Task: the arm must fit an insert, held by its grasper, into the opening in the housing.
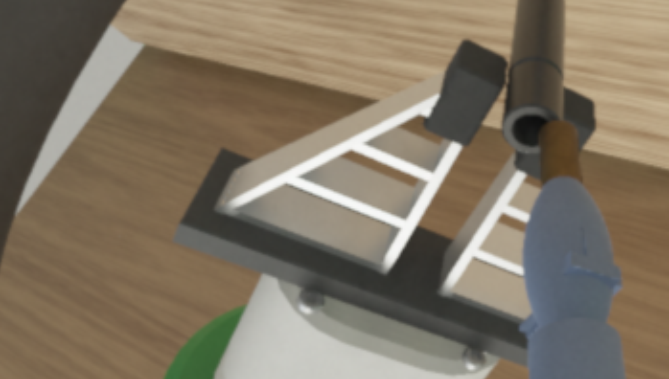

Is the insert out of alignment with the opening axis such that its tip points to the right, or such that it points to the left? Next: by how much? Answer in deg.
4.6° left
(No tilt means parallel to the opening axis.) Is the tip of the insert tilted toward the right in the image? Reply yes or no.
no
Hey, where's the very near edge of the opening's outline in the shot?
x=532, y=113
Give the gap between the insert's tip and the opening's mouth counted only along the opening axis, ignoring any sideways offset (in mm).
1.8
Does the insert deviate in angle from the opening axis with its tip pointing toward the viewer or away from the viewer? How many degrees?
6.7° toward
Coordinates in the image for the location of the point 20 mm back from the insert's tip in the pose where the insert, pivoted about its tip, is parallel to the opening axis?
x=555, y=221
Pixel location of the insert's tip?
x=558, y=134
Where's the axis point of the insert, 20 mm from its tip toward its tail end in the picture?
x=565, y=234
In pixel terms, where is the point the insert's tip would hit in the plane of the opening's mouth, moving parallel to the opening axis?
x=558, y=127
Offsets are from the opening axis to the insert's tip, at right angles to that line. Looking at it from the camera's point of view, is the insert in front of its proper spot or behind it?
front
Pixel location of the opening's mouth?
x=531, y=130
